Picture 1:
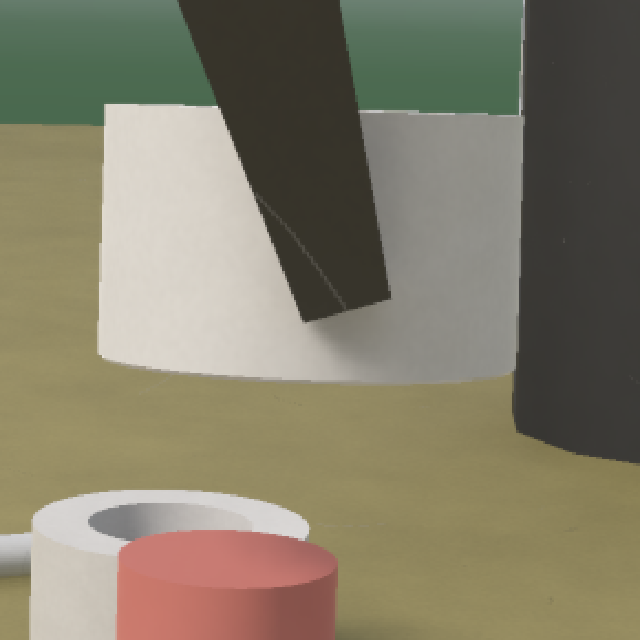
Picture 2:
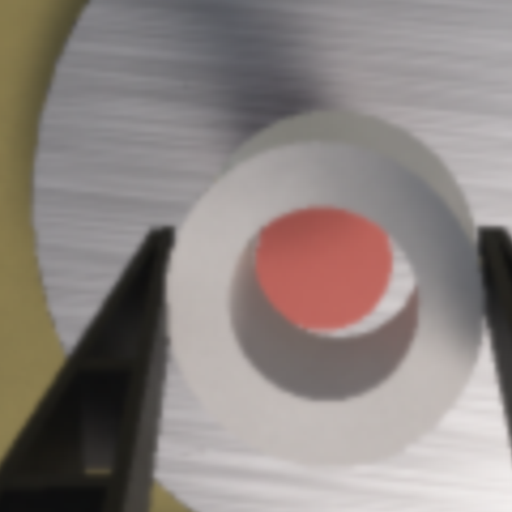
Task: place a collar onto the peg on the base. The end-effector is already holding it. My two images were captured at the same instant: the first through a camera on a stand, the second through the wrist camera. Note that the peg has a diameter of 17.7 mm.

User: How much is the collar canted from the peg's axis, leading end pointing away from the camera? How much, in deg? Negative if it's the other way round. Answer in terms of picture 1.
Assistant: -6
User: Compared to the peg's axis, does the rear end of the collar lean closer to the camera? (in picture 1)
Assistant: No
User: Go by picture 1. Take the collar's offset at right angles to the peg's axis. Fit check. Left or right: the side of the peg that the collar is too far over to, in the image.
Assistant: Right
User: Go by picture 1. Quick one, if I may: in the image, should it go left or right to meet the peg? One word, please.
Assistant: left
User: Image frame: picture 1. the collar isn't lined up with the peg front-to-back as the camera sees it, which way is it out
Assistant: forward, toward the camera
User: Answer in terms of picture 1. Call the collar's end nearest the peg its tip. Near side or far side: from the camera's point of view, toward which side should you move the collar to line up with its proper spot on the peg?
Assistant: Far side
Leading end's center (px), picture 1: (305, 362)
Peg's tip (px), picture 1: (227, 557)
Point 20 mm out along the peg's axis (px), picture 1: (235, 312)
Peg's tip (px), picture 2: (324, 261)
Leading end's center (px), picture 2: (336, 251)
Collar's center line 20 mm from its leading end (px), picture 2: (323, 303)
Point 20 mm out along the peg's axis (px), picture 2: (327, 310)
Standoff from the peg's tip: 16.4 mm
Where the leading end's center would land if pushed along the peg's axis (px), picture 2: (332, 217)
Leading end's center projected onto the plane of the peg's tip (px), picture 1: (299, 563)
